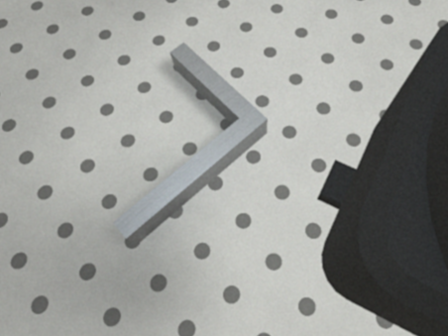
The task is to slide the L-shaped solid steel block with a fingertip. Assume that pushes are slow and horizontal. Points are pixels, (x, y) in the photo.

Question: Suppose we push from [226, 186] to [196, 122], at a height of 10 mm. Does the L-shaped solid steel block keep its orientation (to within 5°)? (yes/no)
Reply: yes
